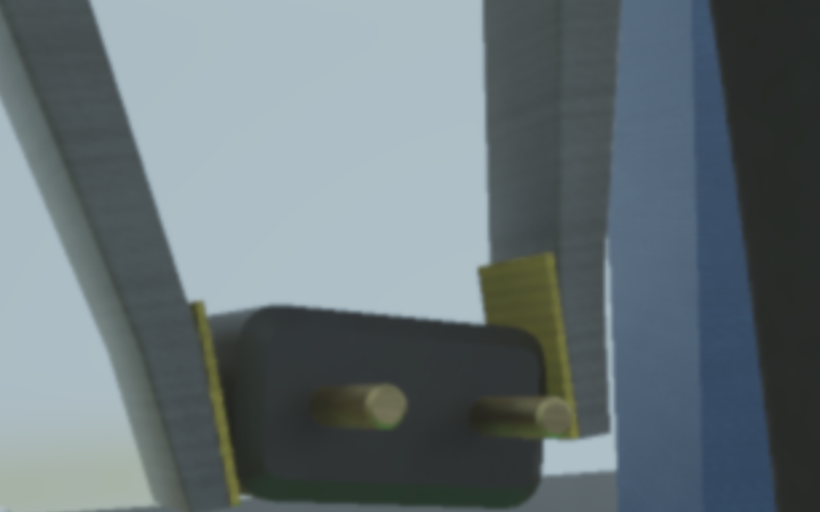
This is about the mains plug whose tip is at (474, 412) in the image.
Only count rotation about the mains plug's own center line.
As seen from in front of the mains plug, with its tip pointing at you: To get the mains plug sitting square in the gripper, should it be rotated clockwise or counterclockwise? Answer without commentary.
counterclockwise
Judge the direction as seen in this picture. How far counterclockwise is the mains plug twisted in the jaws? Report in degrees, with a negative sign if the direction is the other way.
-13
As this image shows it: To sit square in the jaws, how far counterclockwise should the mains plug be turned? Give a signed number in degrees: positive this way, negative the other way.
13
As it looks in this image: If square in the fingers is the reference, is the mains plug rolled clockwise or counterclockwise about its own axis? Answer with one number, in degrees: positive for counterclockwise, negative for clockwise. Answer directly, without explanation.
-13
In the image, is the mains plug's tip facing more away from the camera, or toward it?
toward
